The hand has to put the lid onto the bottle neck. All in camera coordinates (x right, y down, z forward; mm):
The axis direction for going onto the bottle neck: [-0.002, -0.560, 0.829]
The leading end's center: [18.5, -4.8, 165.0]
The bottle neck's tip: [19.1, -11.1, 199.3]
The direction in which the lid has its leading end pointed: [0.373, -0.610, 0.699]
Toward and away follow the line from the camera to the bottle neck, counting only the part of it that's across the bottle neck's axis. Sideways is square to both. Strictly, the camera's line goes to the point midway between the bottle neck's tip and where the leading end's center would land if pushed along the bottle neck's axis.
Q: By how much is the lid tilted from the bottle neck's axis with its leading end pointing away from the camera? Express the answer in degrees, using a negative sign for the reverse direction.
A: -2
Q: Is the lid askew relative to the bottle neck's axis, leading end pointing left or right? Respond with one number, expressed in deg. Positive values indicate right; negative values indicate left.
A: 23
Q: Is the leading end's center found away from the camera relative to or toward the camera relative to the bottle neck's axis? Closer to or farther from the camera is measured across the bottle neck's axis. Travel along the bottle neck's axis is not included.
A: toward
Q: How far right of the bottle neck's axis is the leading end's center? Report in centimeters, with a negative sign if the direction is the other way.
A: 0.21
